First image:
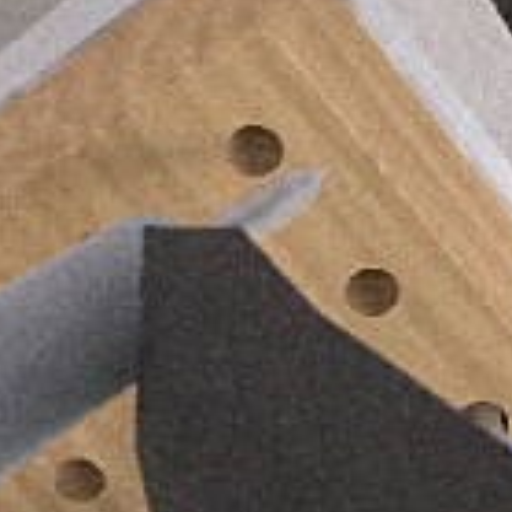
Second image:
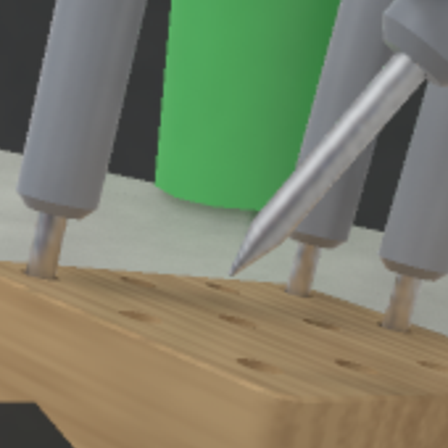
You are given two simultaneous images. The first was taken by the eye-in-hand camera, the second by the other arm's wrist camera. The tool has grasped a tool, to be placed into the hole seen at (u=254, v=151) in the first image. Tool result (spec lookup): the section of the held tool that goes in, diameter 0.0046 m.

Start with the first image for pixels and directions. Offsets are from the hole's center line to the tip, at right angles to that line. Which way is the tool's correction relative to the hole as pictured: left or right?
Left
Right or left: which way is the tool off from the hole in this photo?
It's off to the right.
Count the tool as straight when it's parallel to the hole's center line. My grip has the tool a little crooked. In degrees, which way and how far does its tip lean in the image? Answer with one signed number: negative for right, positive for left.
-26°
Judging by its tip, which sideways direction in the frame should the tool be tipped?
Left
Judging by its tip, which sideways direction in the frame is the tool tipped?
Right
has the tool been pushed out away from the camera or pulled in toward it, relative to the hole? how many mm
pulled in toward the camera, 3.1 mm
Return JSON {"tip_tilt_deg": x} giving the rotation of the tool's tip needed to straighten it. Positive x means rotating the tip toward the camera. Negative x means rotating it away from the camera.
{"tip_tilt_deg": 5}
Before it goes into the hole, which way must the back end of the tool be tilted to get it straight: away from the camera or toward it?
The back end must be tilted 5° away from the camera.
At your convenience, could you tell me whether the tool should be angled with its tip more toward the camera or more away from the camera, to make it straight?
Toward
